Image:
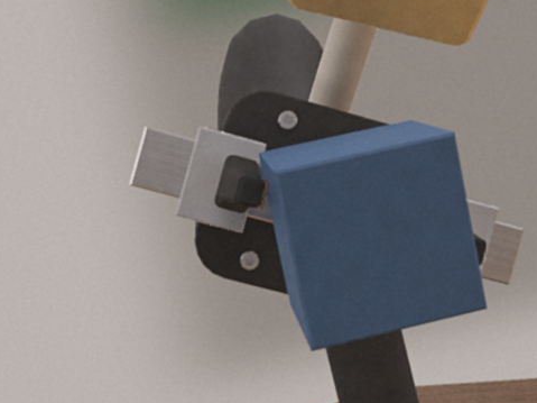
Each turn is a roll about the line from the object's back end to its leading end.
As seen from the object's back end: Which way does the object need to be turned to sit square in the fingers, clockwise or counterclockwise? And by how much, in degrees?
Counterclockwise, 27 deg
